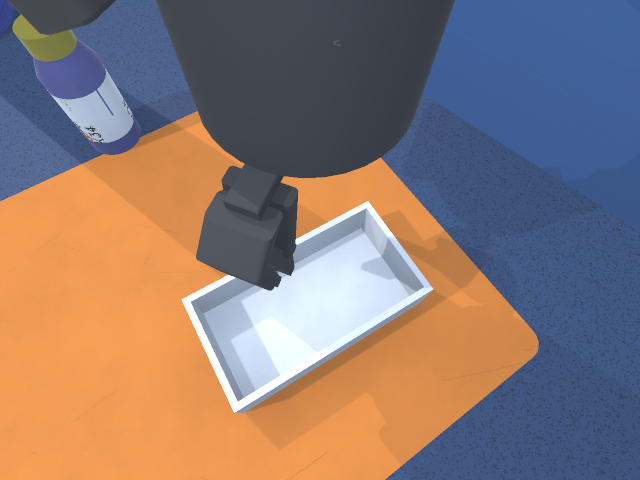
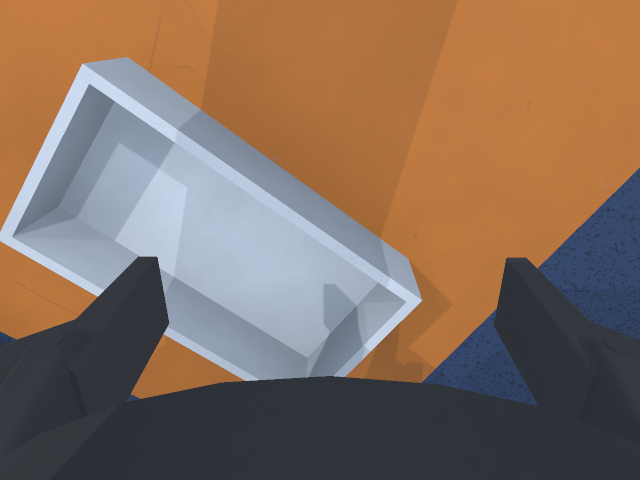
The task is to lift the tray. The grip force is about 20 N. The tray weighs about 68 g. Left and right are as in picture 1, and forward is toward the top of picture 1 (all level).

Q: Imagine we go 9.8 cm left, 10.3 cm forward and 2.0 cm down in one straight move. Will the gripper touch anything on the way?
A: No.
